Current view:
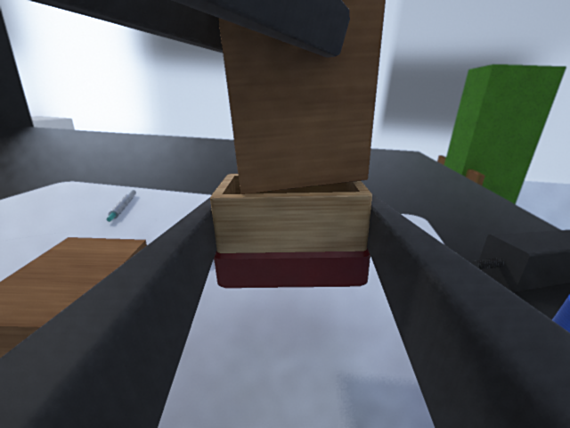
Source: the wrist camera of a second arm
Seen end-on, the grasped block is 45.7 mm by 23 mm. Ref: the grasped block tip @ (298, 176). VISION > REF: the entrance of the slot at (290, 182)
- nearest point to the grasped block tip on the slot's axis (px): (290, 178)
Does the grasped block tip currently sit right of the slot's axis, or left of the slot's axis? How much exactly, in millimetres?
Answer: right, 3 mm
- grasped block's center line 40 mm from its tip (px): (296, 57)
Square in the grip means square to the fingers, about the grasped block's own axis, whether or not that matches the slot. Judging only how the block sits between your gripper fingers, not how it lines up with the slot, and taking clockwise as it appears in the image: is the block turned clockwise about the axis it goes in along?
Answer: Yes
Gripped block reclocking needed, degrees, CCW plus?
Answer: +23°
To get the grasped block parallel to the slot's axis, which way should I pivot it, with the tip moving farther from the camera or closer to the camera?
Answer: closer
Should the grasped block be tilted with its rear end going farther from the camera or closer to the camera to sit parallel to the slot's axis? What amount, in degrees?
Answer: farther, 5°
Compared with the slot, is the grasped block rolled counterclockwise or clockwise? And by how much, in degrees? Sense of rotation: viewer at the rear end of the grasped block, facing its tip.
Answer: counterclockwise, 11°
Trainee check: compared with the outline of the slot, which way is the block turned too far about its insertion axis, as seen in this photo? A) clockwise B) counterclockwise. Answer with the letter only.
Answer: B
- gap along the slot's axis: 2 mm
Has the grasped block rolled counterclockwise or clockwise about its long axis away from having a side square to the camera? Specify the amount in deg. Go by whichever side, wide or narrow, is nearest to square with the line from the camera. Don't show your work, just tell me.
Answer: counterclockwise, 13°
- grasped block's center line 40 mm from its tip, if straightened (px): (298, 58)
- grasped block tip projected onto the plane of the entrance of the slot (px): (298, 181)
